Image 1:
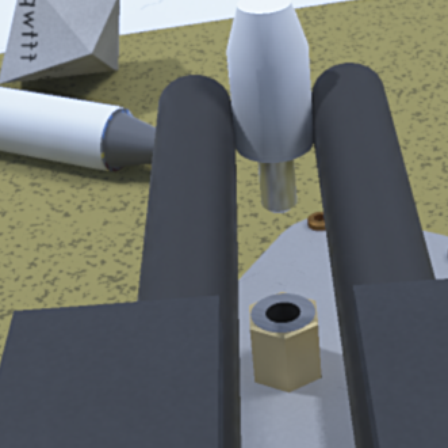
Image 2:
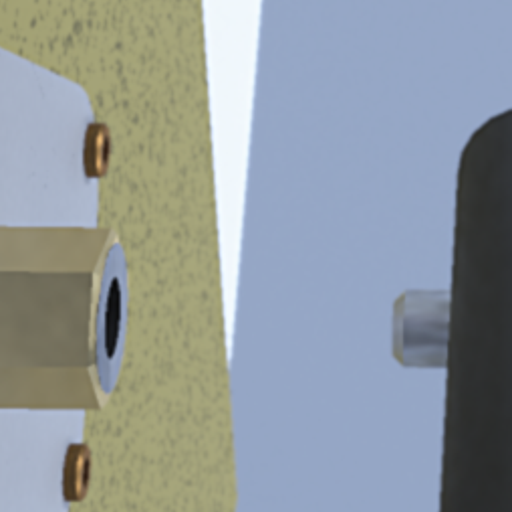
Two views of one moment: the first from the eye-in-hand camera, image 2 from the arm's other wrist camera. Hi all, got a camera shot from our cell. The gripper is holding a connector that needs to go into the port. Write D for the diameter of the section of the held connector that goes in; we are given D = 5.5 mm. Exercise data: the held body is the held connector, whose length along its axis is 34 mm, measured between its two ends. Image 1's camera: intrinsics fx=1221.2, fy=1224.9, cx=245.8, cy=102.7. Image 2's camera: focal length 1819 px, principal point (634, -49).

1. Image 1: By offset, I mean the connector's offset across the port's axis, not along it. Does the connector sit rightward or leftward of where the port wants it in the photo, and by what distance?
Rightward, 0.7 mm
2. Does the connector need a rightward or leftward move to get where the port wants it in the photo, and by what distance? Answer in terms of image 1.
Leftward, 0.7 mm
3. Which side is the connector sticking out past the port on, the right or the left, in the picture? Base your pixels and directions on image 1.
right
